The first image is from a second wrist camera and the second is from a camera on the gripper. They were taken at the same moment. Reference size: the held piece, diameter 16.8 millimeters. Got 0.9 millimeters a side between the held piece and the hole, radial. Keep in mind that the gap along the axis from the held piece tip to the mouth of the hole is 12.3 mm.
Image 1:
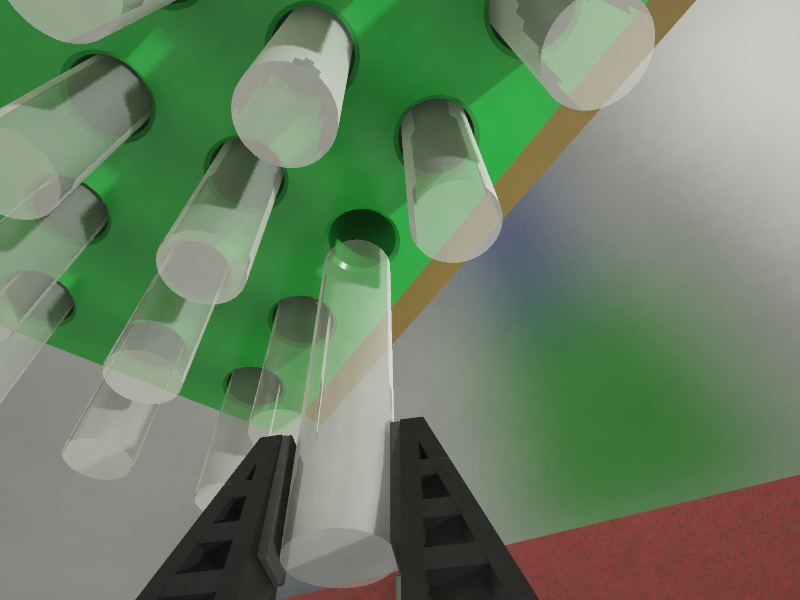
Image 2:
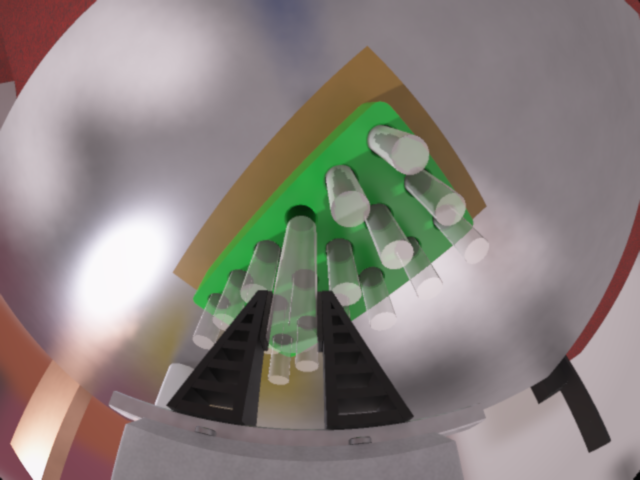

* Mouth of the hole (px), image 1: (362, 241)
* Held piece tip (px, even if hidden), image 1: (357, 266)
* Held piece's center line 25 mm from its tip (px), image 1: (353, 328)
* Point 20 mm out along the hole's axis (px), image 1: (359, 283)
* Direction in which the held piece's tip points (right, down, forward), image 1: [-0.02, -0.61, 0.79]
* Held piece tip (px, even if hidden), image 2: (301, 228)
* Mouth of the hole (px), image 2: (301, 219)
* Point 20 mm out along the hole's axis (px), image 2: (299, 234)
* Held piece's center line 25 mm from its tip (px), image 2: (299, 252)
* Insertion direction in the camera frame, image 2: [-0.01, -0.49, 0.87]
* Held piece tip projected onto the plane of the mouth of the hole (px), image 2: (302, 219)
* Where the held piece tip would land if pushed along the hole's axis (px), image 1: (358, 241)

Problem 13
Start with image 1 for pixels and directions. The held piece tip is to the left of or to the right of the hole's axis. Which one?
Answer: Left

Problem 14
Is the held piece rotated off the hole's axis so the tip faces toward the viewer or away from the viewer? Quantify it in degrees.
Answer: 0.0°

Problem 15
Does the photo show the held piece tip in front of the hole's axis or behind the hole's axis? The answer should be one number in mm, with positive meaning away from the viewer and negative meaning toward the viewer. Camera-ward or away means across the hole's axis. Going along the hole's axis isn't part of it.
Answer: 0

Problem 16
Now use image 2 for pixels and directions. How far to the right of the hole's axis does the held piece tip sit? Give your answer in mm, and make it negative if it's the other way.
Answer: 1
